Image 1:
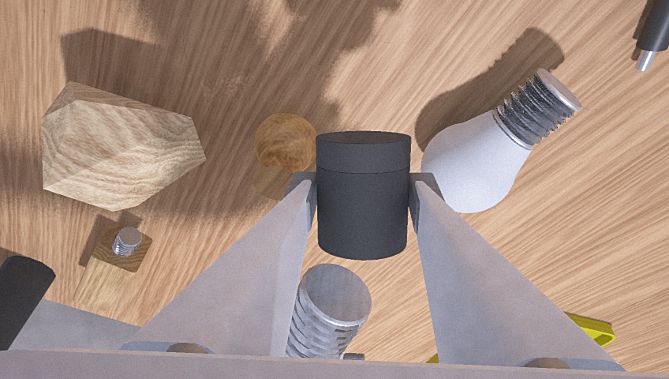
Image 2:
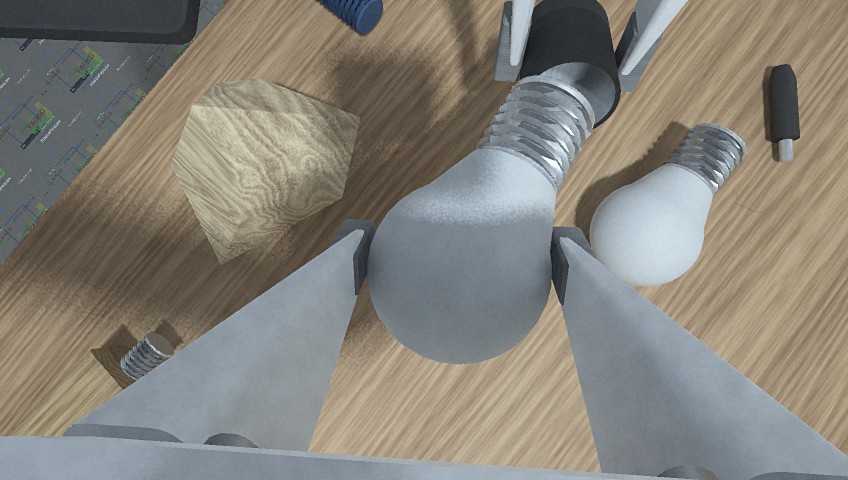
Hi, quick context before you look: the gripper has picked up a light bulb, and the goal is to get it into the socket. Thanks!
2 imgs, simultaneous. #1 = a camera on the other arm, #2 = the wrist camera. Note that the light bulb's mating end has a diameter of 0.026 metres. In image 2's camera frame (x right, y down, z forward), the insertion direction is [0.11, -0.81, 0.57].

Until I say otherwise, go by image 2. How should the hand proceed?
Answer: Tilt the light bulb's rear end 28° right and 10° closer to the camera, pivoting on its leading end. Shift the light bulb 5 mm right and 10 mm farther from the camera. Then slide it straight in.
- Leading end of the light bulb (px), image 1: [338, 290]
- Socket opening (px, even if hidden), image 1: [361, 241]
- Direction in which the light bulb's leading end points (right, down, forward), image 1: [0.38, -0.76, -0.52]
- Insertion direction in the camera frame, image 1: [-0.01, -0.97, -0.26]
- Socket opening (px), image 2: [569, 100]
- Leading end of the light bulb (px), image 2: [553, 106]
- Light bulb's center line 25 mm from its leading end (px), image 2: [512, 177]
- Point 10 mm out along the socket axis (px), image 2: [570, 121]
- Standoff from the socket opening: 14 mm
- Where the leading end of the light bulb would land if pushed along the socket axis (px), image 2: [551, 75]
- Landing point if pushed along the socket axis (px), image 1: [338, 250]
